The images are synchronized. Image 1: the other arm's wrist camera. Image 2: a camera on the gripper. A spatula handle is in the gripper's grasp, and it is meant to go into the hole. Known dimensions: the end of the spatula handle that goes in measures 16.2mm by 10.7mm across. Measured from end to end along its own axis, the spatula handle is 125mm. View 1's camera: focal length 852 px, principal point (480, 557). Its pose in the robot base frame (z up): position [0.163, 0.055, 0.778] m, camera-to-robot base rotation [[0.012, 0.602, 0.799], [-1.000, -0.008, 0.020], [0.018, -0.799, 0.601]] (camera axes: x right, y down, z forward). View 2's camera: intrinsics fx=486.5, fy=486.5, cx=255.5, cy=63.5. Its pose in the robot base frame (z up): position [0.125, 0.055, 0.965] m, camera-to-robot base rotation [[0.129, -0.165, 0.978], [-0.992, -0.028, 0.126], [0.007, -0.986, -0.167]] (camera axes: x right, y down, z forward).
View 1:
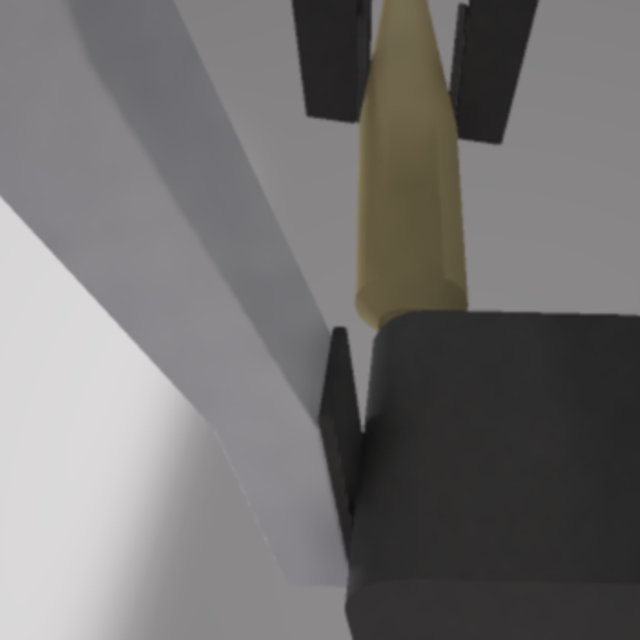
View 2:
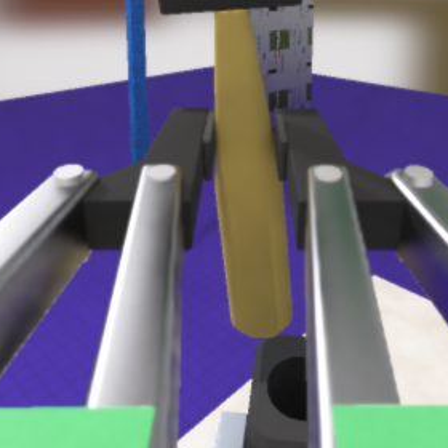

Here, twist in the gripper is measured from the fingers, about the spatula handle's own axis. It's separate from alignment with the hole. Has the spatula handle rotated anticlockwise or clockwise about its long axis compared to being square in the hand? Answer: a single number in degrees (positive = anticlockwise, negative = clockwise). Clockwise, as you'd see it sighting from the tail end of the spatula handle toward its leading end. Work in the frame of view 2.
-4
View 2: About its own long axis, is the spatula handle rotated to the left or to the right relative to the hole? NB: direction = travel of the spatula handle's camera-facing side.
Right
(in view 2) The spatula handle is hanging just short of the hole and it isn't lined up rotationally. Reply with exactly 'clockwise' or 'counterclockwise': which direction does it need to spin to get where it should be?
clockwise
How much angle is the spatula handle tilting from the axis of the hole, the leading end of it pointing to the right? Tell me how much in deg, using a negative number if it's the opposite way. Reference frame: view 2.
4
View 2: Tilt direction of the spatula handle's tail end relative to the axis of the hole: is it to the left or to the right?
Left
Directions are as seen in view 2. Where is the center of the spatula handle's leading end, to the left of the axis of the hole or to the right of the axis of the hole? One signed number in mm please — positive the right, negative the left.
-13.1
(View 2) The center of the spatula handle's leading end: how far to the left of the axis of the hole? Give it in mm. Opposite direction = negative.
13.1
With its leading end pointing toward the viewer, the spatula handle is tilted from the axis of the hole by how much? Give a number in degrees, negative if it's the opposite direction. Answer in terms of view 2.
-1
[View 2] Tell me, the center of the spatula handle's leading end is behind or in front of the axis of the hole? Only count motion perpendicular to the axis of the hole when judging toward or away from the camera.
Behind
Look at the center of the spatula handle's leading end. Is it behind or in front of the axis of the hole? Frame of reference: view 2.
Behind
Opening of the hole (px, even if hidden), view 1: (506, 394)
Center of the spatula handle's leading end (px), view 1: (412, 326)
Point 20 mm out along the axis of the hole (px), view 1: (507, 284)
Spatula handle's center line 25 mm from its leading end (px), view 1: (409, 205)
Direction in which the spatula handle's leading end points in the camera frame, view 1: [0.05, 0.88, -0.48]
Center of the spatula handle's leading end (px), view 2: (262, 327)
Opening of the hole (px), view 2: (311, 387)
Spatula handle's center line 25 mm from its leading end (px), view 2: (255, 248)
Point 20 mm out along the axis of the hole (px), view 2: (313, 326)
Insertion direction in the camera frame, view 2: [0.01, 0.96, 0.29]
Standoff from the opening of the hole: 15.0 mm
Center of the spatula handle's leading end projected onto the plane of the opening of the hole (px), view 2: (263, 371)
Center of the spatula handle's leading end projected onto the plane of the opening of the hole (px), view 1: (405, 409)
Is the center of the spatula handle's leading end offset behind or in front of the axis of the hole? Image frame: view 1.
Behind
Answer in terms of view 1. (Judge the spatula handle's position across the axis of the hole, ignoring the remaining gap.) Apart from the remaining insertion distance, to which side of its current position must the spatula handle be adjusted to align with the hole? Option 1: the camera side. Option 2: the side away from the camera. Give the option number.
1
